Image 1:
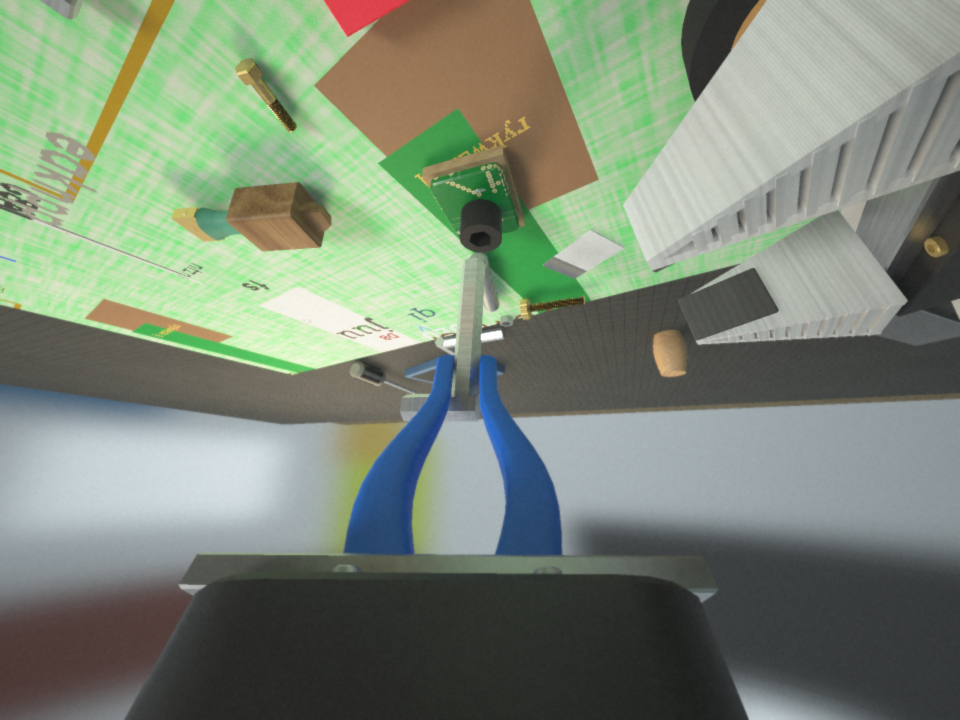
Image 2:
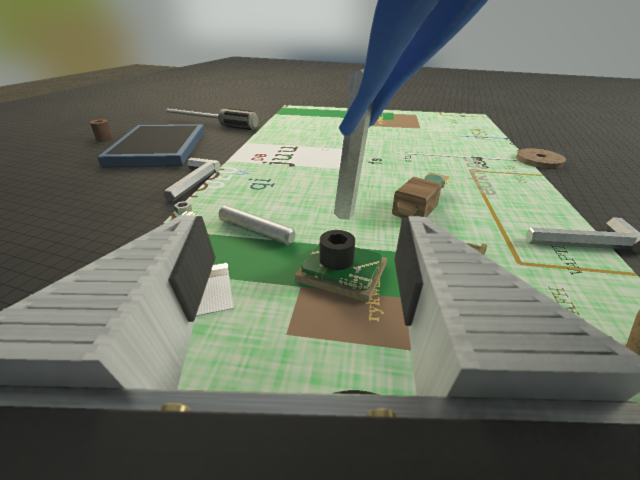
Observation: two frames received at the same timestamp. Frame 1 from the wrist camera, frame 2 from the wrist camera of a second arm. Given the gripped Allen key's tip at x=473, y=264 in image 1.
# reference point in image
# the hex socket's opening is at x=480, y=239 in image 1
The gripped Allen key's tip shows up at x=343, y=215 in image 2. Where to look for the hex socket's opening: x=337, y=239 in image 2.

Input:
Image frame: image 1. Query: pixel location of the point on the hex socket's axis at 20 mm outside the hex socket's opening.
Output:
x=479, y=280

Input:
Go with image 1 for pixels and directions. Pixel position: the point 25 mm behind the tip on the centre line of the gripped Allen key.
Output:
x=470, y=316

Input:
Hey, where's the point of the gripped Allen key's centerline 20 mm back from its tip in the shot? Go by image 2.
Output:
x=349, y=178

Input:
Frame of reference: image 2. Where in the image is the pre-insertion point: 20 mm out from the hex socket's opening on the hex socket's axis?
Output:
x=339, y=203

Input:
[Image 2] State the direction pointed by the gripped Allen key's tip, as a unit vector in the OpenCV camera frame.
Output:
[-0.09, 0.81, 0.57]

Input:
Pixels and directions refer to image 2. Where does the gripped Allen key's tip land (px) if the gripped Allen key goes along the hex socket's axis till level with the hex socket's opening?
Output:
x=342, y=237

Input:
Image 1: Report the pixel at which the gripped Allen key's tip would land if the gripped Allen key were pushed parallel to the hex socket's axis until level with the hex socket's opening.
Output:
x=474, y=237

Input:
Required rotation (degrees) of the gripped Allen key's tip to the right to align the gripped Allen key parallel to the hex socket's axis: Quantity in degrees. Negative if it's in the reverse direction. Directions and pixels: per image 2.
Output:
4.7

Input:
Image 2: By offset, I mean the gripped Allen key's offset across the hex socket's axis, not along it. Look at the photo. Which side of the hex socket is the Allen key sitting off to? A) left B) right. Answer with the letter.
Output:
B

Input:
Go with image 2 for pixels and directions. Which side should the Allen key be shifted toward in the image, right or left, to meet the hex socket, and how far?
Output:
Left, 2 mm

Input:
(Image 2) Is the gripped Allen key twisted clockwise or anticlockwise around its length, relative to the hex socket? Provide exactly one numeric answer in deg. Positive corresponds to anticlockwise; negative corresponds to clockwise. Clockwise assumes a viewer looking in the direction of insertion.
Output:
-7.4

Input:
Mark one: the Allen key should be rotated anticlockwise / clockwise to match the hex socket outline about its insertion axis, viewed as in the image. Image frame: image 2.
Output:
anticlockwise

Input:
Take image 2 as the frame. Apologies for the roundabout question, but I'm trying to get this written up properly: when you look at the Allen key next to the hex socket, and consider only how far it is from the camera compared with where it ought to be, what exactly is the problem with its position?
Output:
It's too far from the camera
